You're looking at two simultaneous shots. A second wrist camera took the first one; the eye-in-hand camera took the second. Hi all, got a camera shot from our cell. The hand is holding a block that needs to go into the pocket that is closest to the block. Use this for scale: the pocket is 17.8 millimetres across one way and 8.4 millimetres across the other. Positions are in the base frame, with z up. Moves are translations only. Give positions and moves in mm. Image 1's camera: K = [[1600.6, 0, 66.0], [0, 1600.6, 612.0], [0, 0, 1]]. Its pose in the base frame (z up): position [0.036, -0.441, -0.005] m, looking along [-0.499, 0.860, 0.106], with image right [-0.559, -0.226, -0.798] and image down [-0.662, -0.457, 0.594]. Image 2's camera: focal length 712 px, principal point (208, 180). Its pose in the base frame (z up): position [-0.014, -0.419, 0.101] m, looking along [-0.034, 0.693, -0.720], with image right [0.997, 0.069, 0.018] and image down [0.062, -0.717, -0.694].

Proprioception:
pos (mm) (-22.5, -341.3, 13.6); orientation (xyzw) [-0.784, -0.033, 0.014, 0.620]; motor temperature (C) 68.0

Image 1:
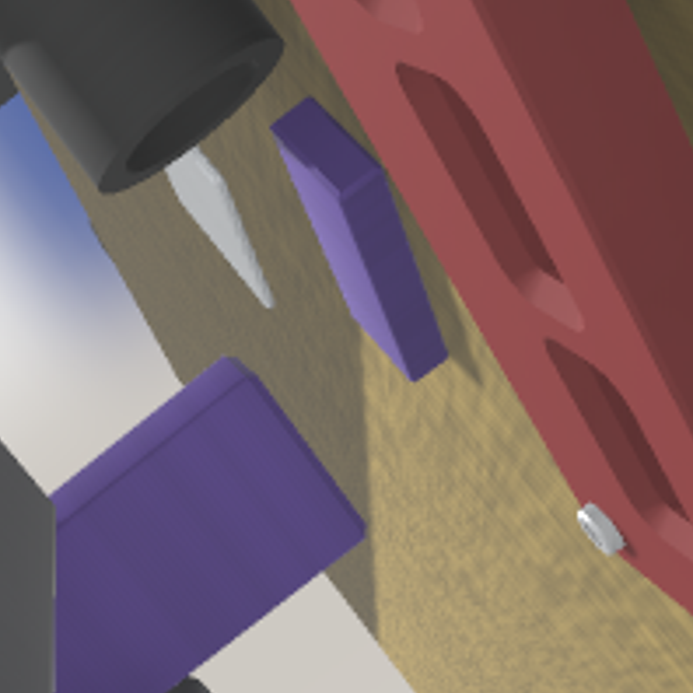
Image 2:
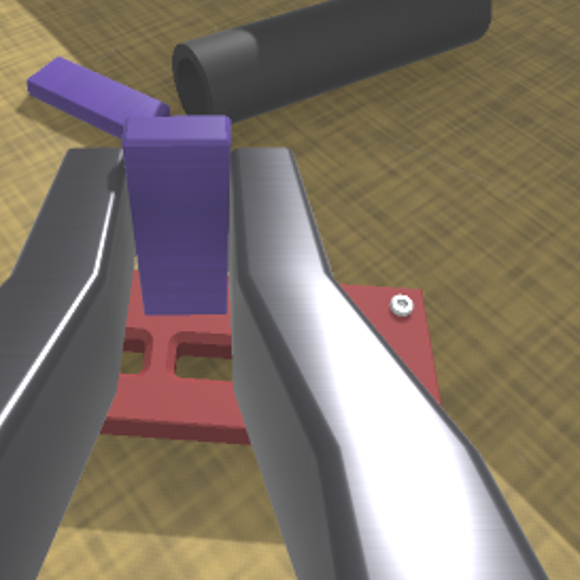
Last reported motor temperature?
68.0 C
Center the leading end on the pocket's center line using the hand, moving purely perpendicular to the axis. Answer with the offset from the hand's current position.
(6.5, -0.1, 0.0)
